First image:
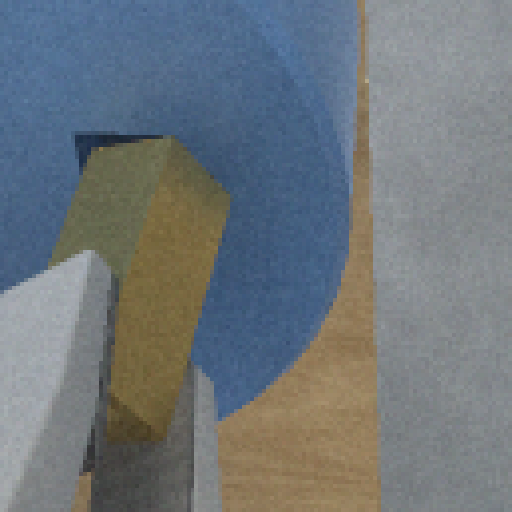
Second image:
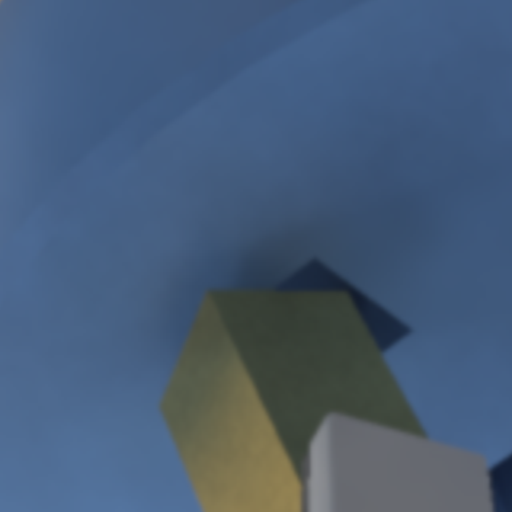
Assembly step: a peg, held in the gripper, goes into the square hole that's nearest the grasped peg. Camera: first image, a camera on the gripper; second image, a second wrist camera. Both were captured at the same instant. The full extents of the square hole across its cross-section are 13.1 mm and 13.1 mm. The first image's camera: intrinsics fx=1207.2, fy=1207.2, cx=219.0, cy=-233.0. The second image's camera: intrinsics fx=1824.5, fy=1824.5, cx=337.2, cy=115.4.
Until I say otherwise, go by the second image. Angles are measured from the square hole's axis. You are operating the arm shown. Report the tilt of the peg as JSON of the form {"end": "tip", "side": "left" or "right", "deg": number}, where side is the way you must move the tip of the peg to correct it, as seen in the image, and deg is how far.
{"end": "tip", "side": "right", "deg": 11.2}

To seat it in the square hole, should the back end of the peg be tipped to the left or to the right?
left

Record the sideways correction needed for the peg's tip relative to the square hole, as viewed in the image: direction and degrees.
Right, 11.2°

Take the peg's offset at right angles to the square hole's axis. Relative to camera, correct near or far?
Far

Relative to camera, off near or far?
Near

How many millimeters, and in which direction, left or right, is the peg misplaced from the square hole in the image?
5 mm, left

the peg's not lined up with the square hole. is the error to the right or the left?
to the left

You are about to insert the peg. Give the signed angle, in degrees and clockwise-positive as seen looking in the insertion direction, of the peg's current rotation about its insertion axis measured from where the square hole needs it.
-28.0°

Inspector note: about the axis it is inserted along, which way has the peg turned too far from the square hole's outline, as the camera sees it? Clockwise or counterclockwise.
counterclockwise

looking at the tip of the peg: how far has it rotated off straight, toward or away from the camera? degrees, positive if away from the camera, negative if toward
-2.5°

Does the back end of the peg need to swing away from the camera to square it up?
No

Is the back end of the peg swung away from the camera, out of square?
Yes
